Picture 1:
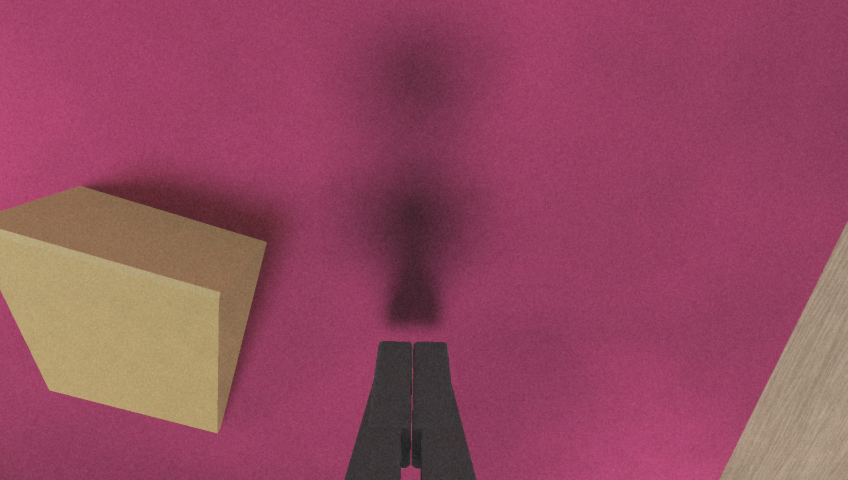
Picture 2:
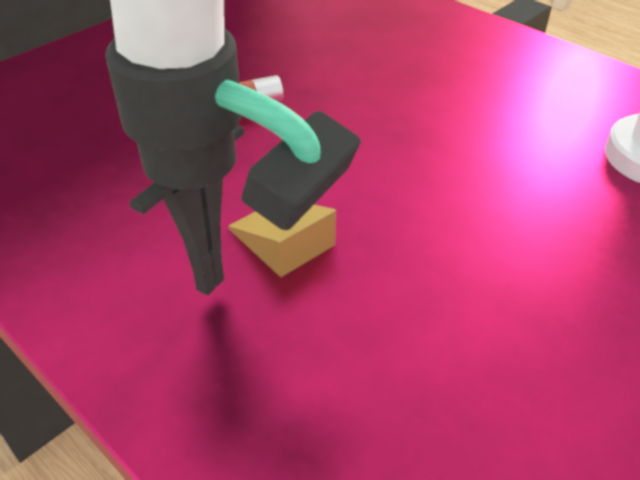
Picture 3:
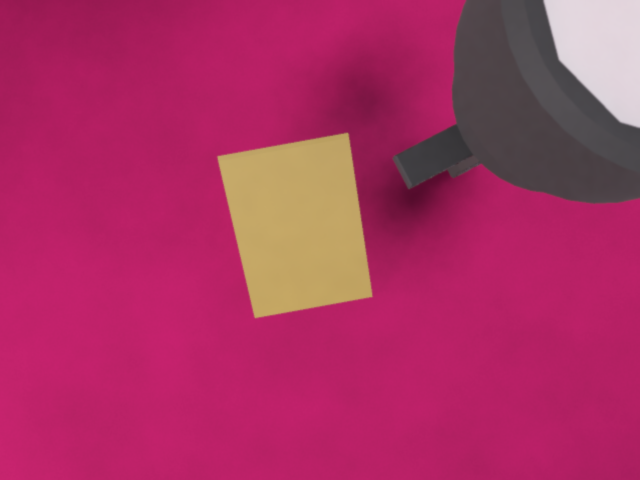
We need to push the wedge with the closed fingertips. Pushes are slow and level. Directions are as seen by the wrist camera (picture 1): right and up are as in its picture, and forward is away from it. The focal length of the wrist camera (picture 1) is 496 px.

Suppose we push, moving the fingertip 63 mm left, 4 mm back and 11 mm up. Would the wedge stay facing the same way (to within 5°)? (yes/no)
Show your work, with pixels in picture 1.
The push goes from [412, 358] to [188, 322].
In picture 1, it goes mostly left.
The center of mass is at [139, 307]. Projected to the push's height, it's at [136, 310].
The push's line passes through the center of mass.
Pushing left, through the center of mass, slides it with almost no turn.
Answer: yes

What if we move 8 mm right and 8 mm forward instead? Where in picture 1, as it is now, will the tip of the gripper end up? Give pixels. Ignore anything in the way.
[440, 352]

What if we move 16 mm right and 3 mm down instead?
[468, 368]

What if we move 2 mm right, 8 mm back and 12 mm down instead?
[421, 410]
